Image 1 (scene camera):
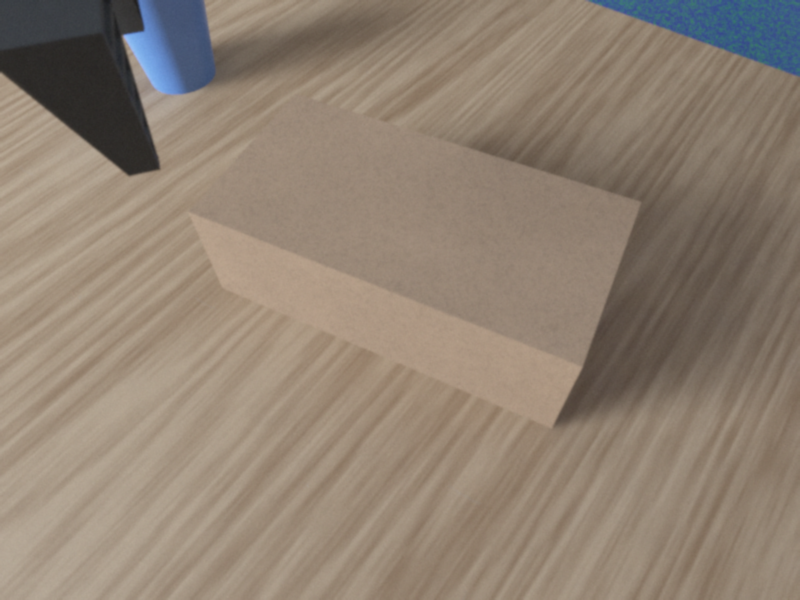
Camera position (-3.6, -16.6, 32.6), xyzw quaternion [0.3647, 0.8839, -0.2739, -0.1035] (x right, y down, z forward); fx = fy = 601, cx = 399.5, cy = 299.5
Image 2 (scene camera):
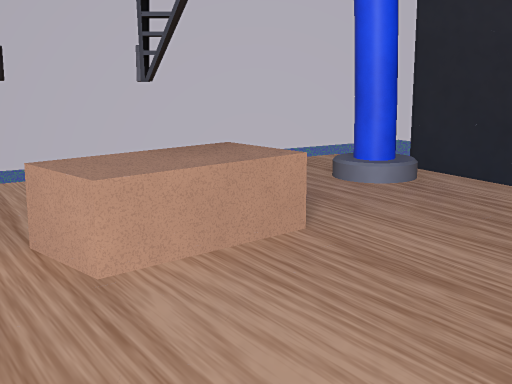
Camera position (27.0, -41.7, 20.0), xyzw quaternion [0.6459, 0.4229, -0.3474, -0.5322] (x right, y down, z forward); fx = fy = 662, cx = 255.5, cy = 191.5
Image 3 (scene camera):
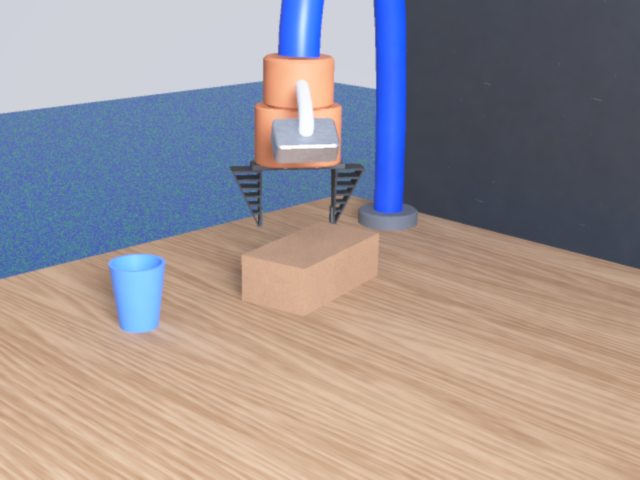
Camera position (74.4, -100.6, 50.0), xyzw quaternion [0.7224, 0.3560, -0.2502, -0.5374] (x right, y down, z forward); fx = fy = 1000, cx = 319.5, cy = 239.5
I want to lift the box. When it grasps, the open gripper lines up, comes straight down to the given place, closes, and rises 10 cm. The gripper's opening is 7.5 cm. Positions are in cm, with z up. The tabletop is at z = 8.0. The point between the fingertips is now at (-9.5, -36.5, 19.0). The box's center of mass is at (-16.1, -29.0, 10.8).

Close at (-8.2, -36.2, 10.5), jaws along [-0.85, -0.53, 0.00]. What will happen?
The fingers miss it, and close on air.
